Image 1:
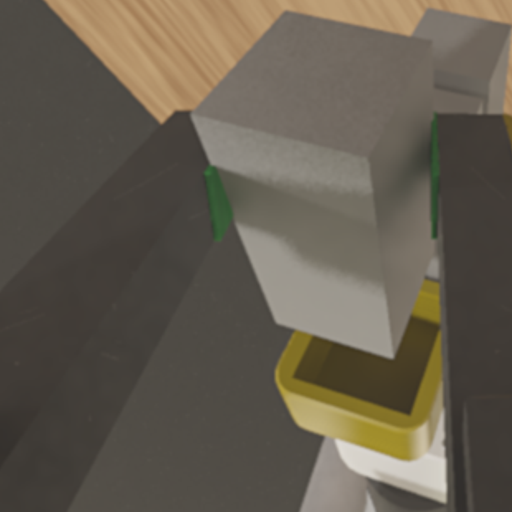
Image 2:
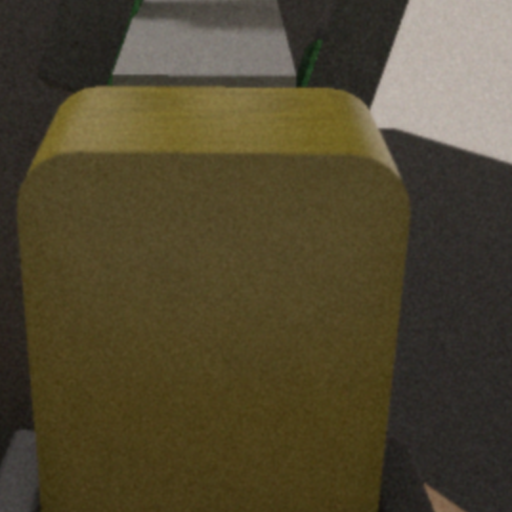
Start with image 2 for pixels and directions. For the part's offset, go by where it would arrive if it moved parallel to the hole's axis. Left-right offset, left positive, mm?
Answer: 1.7 mm
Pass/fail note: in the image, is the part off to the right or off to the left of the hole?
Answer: Off to the left
